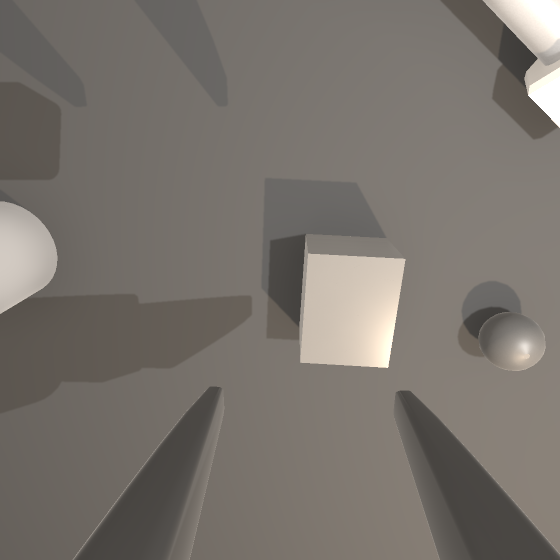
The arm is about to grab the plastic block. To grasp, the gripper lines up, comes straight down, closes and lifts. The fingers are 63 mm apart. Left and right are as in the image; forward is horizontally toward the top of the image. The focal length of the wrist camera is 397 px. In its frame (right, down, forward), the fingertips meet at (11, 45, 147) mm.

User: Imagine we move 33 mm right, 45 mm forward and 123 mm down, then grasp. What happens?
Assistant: The fingers miss it, and close on air.
